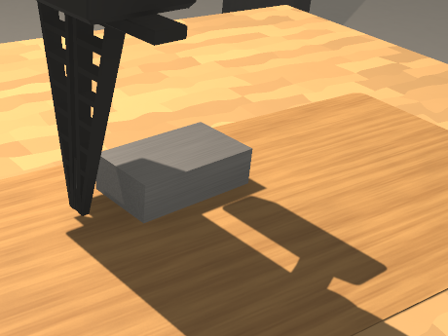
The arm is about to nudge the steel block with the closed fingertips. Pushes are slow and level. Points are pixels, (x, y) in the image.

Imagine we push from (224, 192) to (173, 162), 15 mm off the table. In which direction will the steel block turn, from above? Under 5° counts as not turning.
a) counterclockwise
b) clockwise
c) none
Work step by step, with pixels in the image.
In the image, it goes mostly left.
The center of mass is at (174, 168). Projected to the push's height, it's at (174, 163).
The push's line passes through the center of mass.
Pushing left, through the center of mass, slides it with almost no turn.
Answer: c
